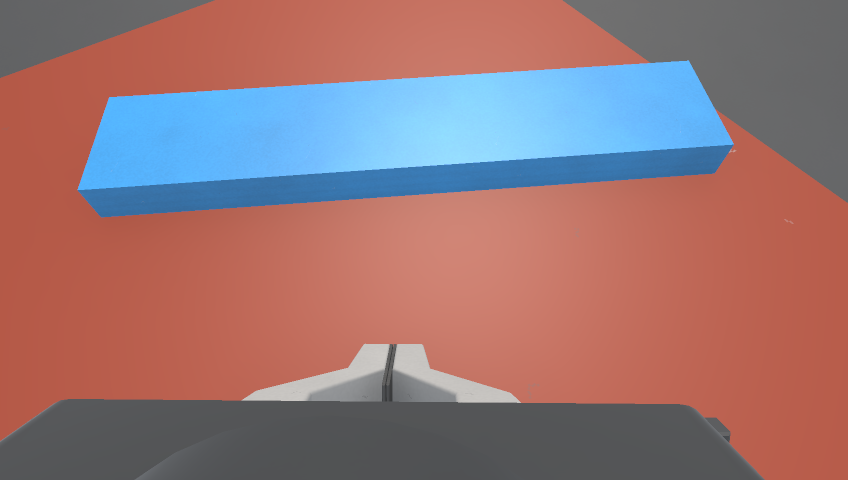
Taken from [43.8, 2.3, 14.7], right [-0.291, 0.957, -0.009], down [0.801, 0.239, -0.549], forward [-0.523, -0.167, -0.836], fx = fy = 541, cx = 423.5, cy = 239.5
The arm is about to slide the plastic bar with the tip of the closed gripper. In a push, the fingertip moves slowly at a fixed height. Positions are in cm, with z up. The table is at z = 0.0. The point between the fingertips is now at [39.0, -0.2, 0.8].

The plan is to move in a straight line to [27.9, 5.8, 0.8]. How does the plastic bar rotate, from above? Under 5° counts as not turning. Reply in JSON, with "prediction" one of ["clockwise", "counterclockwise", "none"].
{"prediction": "counterclockwise"}

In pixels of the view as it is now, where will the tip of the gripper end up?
[650, 122]

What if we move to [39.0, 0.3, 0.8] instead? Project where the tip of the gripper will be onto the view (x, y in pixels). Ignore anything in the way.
[409, 367]
